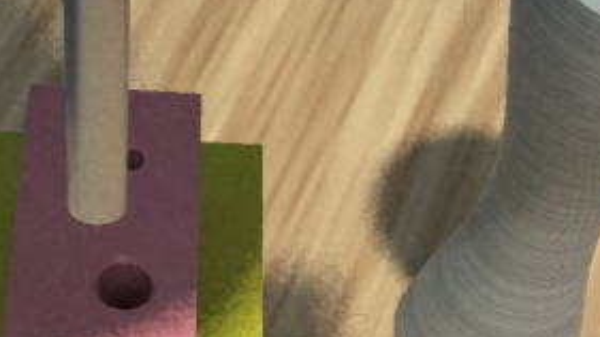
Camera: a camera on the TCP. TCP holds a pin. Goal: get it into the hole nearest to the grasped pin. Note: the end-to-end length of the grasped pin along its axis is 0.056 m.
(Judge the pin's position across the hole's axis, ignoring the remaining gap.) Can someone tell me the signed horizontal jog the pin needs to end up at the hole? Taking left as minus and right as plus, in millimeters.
+3 mm
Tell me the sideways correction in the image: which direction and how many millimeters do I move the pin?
Right, 3 mm
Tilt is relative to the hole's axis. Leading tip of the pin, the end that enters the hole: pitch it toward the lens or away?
Away
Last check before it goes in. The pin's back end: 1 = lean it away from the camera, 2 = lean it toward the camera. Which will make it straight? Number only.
2
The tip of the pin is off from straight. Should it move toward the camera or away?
away
